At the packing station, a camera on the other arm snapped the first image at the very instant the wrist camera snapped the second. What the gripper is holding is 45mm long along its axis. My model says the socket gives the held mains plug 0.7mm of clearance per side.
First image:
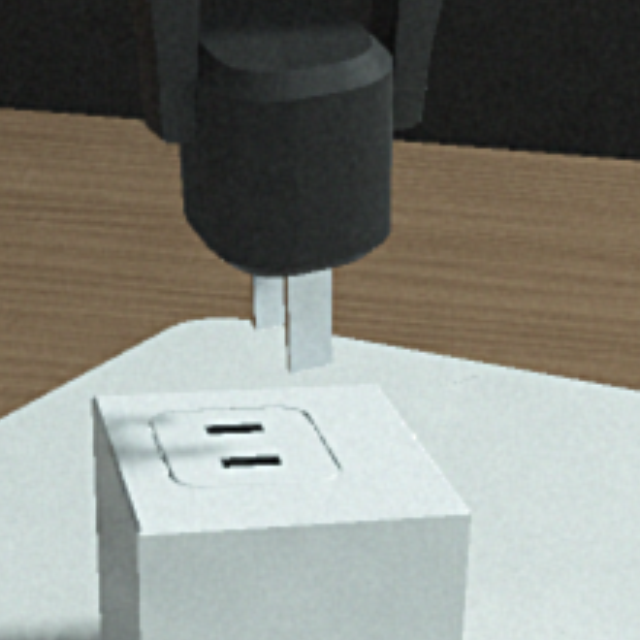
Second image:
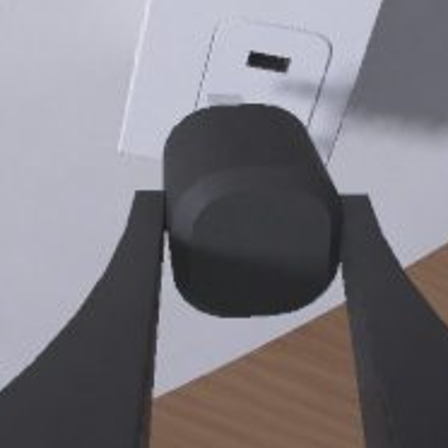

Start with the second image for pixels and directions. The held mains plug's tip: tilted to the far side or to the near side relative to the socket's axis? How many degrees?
10° to the far side

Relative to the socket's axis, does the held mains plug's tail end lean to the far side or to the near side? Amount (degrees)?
10° to the near side

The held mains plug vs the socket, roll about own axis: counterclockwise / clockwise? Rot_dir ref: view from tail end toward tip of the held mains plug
Counterclockwise

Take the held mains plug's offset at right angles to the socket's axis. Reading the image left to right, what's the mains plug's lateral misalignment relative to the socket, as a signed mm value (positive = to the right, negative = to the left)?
-7.5 mm

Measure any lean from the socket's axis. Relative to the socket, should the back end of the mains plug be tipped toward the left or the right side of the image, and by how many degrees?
Toward the left side, 8 degrees

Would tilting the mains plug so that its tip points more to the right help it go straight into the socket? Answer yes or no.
yes
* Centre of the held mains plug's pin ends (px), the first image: [291, 346]
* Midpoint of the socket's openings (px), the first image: [242, 444]
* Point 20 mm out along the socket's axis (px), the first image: [243, 308]
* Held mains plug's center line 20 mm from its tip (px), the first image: [287, 217]
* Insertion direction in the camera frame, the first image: [-0.05, 0.88, 0.47]
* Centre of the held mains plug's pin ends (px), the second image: [223, 127]
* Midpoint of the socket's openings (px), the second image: [261, 88]
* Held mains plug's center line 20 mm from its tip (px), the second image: [237, 176]
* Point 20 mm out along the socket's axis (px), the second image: [263, 147]
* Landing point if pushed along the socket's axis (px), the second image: [224, 88]
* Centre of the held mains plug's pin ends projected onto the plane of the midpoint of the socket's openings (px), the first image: [290, 437]

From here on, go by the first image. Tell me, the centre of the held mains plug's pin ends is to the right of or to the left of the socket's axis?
Right

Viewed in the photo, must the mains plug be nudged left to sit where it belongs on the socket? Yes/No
Yes
